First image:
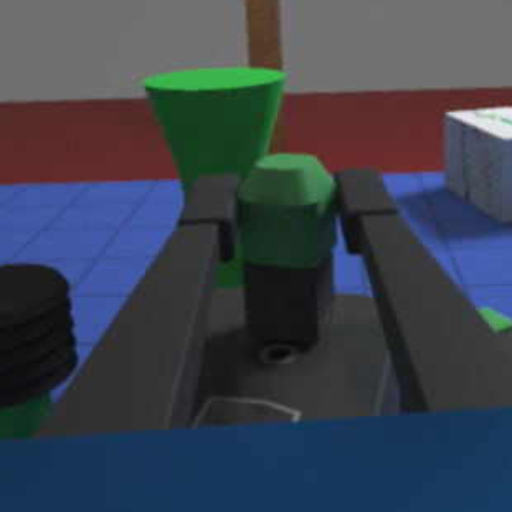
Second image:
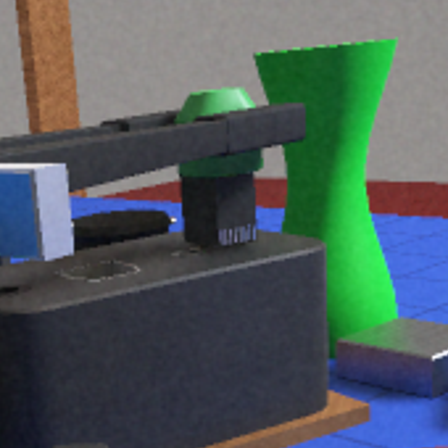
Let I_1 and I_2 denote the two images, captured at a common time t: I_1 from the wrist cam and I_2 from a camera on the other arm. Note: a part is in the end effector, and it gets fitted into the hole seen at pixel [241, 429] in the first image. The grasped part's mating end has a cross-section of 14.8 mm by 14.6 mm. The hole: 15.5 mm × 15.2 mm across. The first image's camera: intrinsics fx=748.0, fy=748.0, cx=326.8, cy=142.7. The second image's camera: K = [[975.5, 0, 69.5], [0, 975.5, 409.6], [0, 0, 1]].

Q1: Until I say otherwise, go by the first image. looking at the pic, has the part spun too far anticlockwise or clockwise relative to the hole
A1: clockwise
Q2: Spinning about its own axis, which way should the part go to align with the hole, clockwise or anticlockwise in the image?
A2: It should go anticlockwise.
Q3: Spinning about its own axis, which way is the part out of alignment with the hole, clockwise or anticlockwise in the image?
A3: It's out clockwise.
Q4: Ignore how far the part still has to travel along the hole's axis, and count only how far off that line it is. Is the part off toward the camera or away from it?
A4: away
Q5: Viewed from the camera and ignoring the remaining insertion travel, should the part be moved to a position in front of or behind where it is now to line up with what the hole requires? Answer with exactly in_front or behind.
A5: in_front
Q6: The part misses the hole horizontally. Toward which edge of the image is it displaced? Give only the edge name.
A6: right
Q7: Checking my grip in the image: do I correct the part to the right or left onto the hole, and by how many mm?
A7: Left, 10.5 mm
